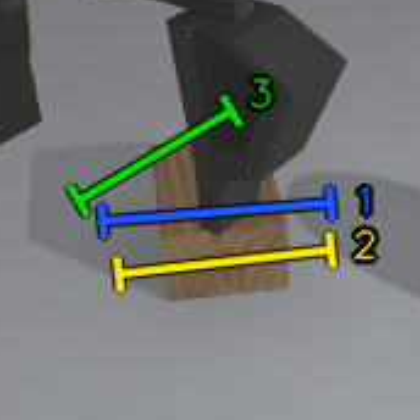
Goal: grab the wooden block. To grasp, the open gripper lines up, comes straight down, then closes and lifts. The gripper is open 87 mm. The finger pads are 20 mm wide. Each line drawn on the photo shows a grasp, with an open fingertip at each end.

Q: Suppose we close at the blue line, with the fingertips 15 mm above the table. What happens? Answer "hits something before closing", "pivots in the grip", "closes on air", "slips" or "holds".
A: holds
